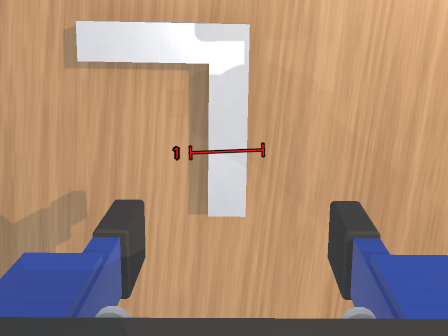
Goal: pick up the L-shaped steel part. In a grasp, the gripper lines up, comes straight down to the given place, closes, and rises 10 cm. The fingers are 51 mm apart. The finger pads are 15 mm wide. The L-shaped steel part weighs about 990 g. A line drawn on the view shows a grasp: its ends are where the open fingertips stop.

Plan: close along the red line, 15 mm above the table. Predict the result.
It swings in the fingers, since they grip too far from its center of mass.
